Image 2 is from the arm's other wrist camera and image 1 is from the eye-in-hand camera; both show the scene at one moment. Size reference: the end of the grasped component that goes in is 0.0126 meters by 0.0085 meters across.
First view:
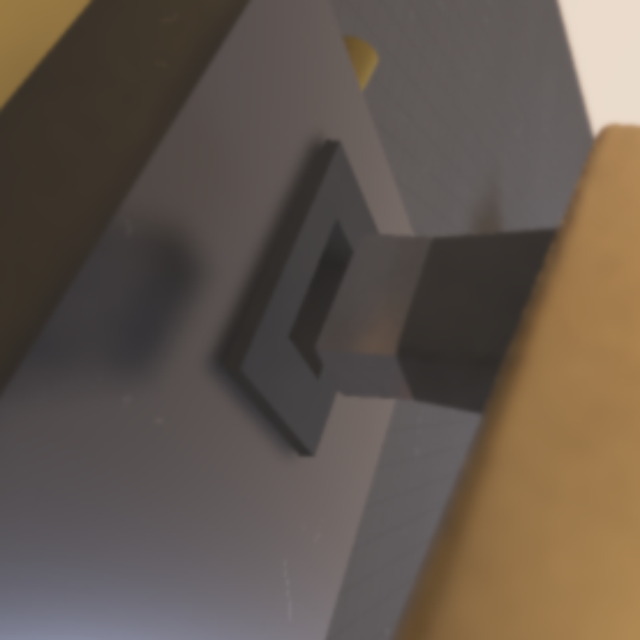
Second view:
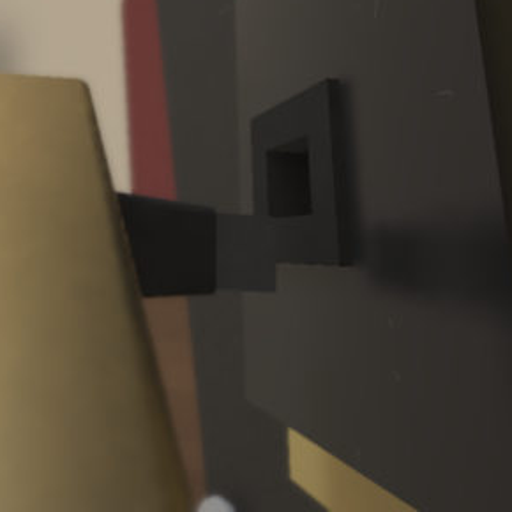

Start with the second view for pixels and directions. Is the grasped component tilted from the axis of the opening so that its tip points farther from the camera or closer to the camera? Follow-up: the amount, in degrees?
0 deg
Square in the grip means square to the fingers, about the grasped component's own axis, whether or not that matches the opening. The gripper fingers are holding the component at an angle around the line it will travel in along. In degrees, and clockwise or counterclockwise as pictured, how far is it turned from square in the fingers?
29 degrees, counterclockwise
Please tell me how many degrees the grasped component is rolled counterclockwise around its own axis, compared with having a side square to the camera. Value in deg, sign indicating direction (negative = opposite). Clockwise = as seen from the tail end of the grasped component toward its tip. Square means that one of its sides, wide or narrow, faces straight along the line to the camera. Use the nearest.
-2
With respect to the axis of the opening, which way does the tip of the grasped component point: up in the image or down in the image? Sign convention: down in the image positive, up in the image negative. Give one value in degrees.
0
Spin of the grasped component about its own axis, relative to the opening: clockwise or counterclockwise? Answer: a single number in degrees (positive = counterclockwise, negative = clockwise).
-3
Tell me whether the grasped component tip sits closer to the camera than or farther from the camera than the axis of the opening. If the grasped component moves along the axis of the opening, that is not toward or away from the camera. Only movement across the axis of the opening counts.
closer
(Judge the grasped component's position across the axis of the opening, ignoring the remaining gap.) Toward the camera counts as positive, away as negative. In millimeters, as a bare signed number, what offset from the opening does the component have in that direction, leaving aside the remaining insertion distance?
7
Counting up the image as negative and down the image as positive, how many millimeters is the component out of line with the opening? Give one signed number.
+9 mm
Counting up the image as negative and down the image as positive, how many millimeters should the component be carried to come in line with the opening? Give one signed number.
-9 mm
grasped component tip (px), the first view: [349, 312]
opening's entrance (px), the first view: [327, 297]
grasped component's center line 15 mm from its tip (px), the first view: [507, 322]
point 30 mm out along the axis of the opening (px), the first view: [600, 314]
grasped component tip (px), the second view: [256, 250]
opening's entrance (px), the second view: [286, 179]
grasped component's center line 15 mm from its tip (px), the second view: [137, 243]
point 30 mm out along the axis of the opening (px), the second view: [73, 165]
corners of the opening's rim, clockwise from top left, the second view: [265, 150], [307, 134], [312, 214], [268, 219]
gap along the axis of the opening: 7 mm
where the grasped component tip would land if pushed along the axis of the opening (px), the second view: [312, 254]
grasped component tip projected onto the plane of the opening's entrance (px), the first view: [274, 308]
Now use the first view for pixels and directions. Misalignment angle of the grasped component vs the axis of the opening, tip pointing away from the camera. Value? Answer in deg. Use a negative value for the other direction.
0
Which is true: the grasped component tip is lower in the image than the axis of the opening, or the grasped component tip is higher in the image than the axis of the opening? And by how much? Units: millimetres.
lower, 1 mm
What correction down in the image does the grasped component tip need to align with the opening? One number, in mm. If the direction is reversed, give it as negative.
-1
